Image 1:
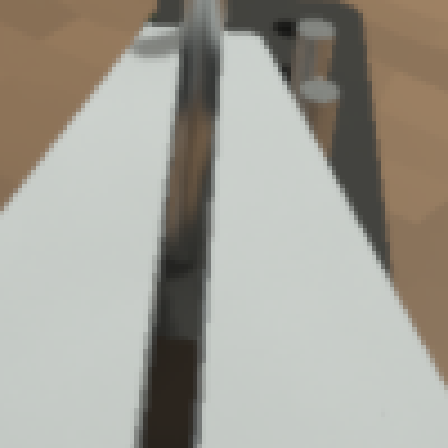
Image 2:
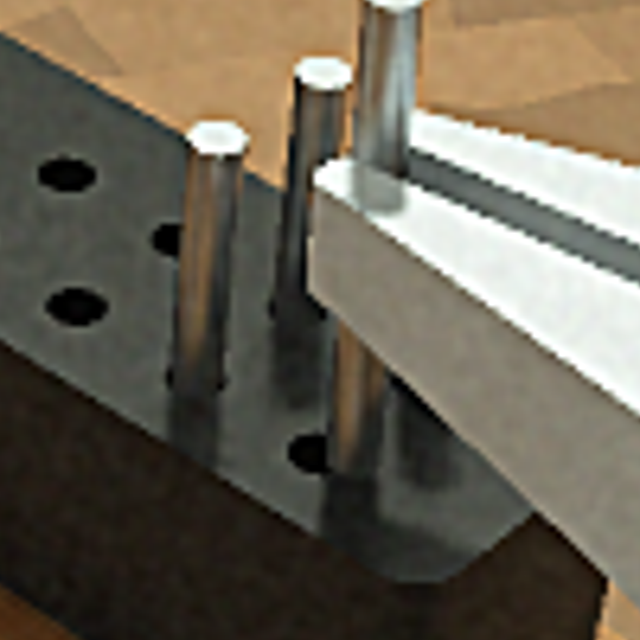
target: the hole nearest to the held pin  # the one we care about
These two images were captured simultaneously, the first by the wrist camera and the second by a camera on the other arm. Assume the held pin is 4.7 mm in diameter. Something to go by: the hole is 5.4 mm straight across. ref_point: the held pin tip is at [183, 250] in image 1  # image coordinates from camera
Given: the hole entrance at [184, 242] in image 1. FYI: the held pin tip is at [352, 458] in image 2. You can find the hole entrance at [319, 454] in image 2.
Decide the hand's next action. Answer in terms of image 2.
Shift the held pin 2.8 mm left and 2.0 mm farther from the camera. Then push it straight in.
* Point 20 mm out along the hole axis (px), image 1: [198, 117]
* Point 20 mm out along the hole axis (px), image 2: [342, 267]
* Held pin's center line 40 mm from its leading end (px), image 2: [388, 61]
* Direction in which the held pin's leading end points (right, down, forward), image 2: [-0.04, 0.73, 0.69]
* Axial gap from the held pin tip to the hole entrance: 1.7 mm
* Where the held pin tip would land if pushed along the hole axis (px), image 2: [350, 473]
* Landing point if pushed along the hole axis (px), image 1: [182, 260]

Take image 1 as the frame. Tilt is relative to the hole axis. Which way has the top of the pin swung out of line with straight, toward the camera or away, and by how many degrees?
Away from the camera, 1.6°

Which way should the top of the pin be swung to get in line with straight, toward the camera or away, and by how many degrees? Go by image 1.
Toward the camera, 1.6°
